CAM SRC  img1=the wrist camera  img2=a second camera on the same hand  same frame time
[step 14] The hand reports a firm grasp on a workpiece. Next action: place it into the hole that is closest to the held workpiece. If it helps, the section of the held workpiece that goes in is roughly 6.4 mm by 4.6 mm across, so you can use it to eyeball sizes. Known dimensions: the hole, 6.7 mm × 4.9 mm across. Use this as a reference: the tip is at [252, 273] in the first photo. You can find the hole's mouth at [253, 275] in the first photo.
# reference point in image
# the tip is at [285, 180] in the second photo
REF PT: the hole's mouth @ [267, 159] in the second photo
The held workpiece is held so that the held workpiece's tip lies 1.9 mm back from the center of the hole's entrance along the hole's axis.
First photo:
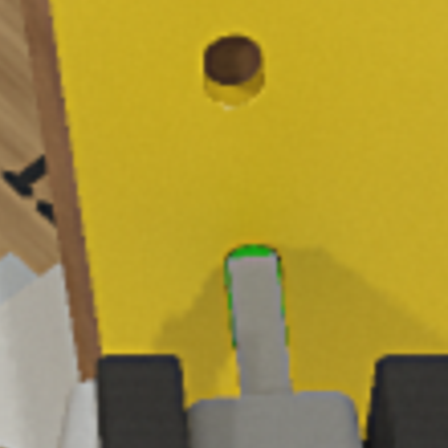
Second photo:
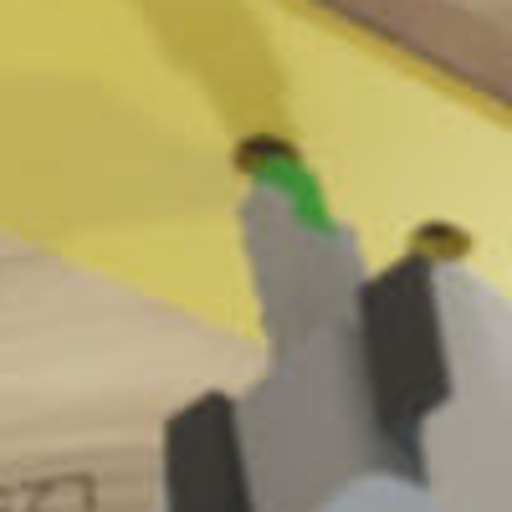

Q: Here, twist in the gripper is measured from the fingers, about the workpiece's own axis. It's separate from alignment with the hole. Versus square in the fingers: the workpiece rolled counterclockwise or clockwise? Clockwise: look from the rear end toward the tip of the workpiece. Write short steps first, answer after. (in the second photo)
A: Across its tip, its midline runs from [269, 196] to [301, 163]
Square in the fingers, that would run from [266, 195] to [304, 165]
So it's rolled about 7° counterclockwise
=> counterclockwise

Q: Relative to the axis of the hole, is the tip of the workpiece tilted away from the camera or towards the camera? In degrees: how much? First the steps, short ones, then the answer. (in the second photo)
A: Tip at [285, 180]
30 mm back along its center line: [356, 447]
If it were straight, that would be at [348, 454]
The difference has a component of 4.6 px towards the camera
At about 7.91 px/mm, that's 4.6 / 7.91 = 0.6 mm
Its rear end leans asin(0.6 / 30) = 1° that way, so its tip points away from the camera
=> 1 degree away

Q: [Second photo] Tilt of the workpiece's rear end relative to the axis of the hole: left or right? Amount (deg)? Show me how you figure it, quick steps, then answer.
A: Tip at [285, 180]
30 mm back along its center line: [356, 447]
If it were straight, that would be at [348, 454]
The difference has a component of 9.4 px right
At about 13.1 px/mm, that's 9.4 / 13.1 = 0.7 mm
Its rear end leans asin(0.7 / 30) = 1° that way, so its tip points left
=> 1 degree right

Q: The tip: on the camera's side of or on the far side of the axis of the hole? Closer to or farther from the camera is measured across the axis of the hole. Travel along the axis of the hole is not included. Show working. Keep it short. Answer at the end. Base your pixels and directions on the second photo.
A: The second photo: tip at [285, 180], hole at [267, 159]
The first photo: tip at [252, 273], hole at [253, 275]
Let g be the gap along the axis, d the offset away from the second photo's camera, and s the offset to the right in the second photo
s ≈ 1.1 mm
In the second photo it looks 2.1 mm out along the axis: 0.71 g + 0.71 d = 2.1
In the first photo it looks -0.2 mm out along the axis: 0.6 g - 0.57 d - 0.56 s = -0.2
Solving: g = 1.8 mm, d = 1.2 mm
=> far side

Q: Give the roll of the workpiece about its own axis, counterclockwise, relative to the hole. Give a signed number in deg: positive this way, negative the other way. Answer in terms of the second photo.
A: -1

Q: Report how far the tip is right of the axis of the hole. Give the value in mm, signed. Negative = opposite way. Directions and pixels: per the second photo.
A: 1.1

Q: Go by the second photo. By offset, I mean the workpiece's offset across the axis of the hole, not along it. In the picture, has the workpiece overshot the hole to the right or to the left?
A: It has overshot to the right.
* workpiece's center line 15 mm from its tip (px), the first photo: [264, 384]
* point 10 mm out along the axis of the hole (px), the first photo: [264, 346]
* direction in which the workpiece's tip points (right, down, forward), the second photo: [-0.11, -0.63, 0.77]
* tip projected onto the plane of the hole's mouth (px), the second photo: [282, 165]
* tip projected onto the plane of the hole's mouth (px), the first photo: [250, 261]
